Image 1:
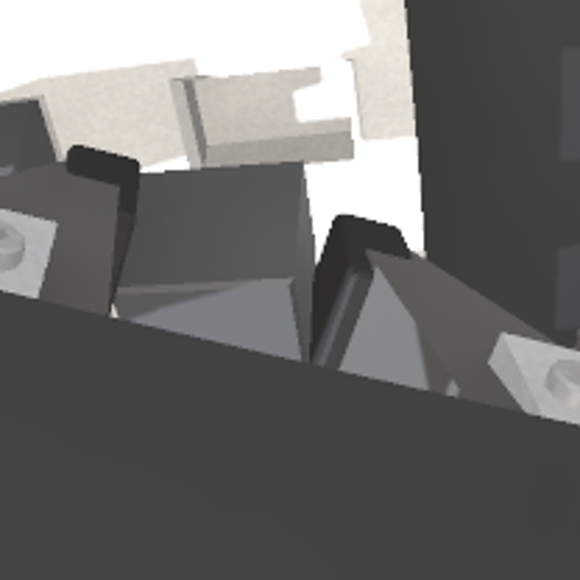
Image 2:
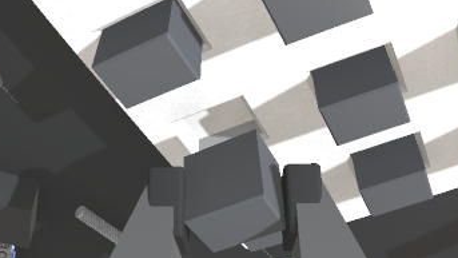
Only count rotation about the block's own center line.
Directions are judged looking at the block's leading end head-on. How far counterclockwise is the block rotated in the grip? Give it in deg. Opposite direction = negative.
-25

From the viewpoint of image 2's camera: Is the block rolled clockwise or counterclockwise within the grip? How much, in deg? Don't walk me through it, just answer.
Counterclockwise, 25 deg

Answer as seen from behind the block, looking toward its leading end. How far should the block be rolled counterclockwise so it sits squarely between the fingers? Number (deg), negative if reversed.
-25

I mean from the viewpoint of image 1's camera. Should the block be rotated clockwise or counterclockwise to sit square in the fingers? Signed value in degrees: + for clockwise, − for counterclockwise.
+25
